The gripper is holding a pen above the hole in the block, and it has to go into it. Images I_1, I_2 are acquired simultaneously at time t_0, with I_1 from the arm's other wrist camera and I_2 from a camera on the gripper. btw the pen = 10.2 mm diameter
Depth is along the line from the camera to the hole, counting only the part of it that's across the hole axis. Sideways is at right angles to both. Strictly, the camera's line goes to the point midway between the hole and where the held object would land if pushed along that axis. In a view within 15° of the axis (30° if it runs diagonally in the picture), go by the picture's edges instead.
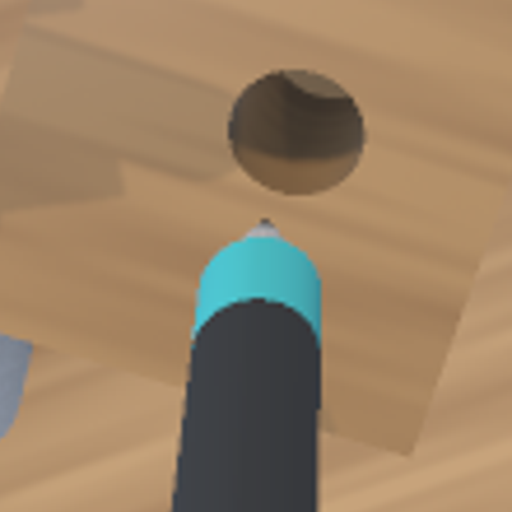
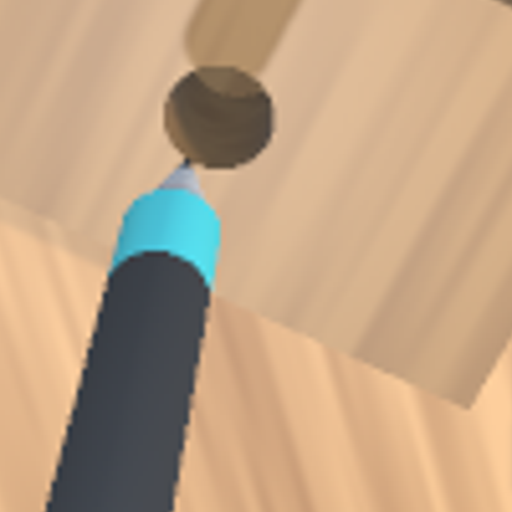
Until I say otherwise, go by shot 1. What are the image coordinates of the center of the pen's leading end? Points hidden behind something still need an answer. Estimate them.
(265, 224)

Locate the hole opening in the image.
(296, 133)

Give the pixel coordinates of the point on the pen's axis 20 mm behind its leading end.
(257, 328)

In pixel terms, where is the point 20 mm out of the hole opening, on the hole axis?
(261, 225)

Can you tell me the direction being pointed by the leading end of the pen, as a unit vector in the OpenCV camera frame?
[-0.14, -0.26, 0.96]

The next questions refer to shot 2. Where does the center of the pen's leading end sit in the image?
(186, 163)

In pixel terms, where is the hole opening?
(219, 118)

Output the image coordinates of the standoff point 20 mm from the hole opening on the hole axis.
(200, 186)

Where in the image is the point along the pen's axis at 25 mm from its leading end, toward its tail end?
(157, 295)

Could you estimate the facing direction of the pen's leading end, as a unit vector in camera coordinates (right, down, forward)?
[0.00, -0.41, 0.91]

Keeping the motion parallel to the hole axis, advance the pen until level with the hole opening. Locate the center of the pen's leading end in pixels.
(202, 111)

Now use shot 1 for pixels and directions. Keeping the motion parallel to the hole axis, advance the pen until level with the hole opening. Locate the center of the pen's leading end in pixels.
(292, 153)

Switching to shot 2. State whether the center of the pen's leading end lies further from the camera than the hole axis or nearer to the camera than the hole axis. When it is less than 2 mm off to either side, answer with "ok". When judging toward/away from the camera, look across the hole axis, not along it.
ok

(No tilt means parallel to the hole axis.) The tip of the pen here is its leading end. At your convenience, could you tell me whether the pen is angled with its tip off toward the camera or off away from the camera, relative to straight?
Toward

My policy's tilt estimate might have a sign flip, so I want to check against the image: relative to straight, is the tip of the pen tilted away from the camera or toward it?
The tip is tilted toward the camera.

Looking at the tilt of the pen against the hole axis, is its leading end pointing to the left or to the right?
Left

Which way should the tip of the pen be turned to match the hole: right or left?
Right
